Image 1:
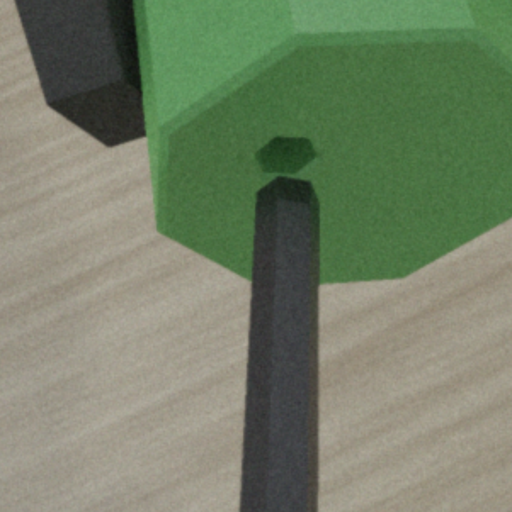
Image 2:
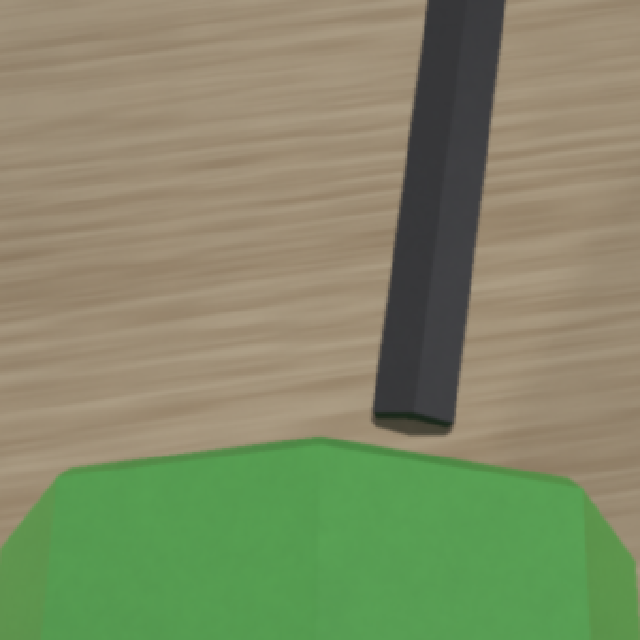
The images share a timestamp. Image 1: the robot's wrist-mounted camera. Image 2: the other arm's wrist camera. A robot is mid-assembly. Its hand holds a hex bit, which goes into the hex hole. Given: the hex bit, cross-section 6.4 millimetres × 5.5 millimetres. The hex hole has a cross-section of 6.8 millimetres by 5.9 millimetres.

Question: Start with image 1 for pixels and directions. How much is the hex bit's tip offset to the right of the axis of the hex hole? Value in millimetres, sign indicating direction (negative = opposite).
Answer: -0.5
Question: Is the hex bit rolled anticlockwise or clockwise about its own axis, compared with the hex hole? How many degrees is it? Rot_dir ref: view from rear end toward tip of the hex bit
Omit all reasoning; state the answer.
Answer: 1 deg clockwise
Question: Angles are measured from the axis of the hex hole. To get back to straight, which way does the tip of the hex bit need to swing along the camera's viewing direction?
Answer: Toward the camera
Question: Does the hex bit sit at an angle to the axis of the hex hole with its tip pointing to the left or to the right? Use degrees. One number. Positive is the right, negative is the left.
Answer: 9
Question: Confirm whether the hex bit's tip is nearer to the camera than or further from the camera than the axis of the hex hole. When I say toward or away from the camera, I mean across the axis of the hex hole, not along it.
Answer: Nearer
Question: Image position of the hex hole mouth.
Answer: [286, 158]
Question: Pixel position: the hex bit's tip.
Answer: [288, 194]
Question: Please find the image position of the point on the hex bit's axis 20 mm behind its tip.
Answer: [283, 357]
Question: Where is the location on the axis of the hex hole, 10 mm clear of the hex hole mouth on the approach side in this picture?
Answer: [301, 237]
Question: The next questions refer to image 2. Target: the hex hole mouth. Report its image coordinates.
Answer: [407, 517]
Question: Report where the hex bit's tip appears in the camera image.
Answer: [411, 427]
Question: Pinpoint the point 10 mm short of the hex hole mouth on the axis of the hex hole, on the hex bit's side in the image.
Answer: [406, 380]
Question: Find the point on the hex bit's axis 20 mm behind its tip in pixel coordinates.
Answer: [446, 152]
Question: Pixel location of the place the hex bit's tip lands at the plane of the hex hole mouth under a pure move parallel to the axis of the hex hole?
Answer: [411, 509]
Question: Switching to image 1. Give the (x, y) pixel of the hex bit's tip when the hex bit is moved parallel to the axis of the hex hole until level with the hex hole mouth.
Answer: [279, 149]
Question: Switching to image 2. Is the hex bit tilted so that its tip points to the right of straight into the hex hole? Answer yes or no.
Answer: no
